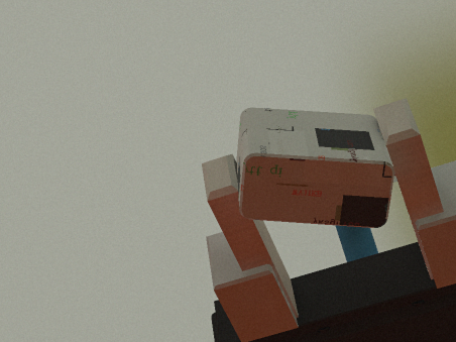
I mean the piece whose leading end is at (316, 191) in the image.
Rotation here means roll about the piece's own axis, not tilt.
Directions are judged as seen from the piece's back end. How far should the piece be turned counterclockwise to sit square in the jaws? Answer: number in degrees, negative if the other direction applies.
-24

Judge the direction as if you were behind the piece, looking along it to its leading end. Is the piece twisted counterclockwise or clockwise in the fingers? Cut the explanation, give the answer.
counterclockwise

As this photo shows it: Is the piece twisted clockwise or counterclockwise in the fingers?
clockwise
